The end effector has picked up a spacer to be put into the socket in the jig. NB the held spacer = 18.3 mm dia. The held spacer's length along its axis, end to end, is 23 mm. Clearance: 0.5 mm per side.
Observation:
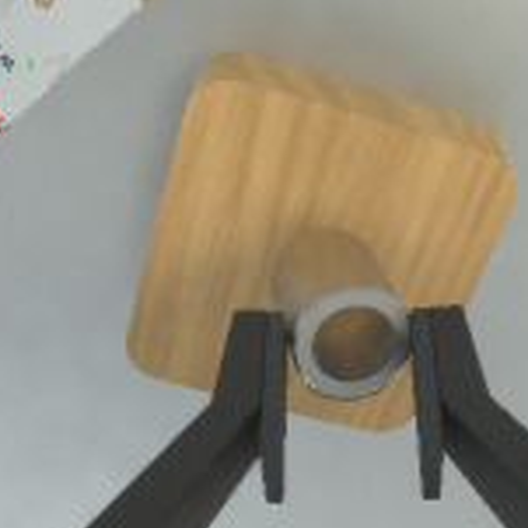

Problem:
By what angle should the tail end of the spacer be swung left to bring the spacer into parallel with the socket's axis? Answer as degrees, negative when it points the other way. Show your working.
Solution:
Leading end at (324, 279)
20 mm back along its center line: (349, 334)
If it were straight, that would be at (323, 353)
The difference has a component of 26.5 px right
At about 6.76 px/mm, that's 26.5 / 6.76 = 3.9 mm
Its tail end leans asin(3.9 / 20) = 11° that way, so its leading end points left
Answer: 11
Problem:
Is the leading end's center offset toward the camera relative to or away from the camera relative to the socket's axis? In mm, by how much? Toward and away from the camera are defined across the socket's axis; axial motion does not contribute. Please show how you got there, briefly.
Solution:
Leading end at (324, 279), socket at (347, 361)
Gap along the axis ≈ 6.2 mm
Pushed straight in, it lands at (324, 259)
Its miss has a component of 102.0 px toward the camera
Scale that way ≈ 4.61 px/mm
Offset = 102.0 / 4.61 = 22.1 mm
Answer: 22.1 mm toward
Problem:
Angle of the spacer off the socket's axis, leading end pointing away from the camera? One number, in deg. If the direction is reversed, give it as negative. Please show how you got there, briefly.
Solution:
Leading end at (324, 279)
20 mm back along its center line: (349, 334)
If it were straight, that would be at (323, 353)
The difference has a component of 15.9 px toward the camera
At about 5.36 px/mm, that's 15.9 / 5.36 = 3.0 mm
Its tail end leans asin(3.0 / 20) = 9° that way, so its leading end points away from the camera
Answer: 9
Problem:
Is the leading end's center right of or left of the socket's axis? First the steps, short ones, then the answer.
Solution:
Leading end at (324, 279), socket at (347, 361)
Gap along the axis ≈ 6.2 mm
Pushed straight in, it lands at (324, 259)
Its miss has a component of 22.2 px left
Scale that way ≈ 5.68 px/mm
Offset = 22.2 / 5.68 = 3.9 mm
Answer: Left
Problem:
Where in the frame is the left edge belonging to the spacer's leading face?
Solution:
(269, 283)
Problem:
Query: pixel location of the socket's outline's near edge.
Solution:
(347, 318)
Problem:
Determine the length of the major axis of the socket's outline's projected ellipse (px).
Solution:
106
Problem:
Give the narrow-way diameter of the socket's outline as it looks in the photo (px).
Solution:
82
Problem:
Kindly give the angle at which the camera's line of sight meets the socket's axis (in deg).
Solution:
38
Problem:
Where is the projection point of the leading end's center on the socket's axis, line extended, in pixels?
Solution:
(347, 382)
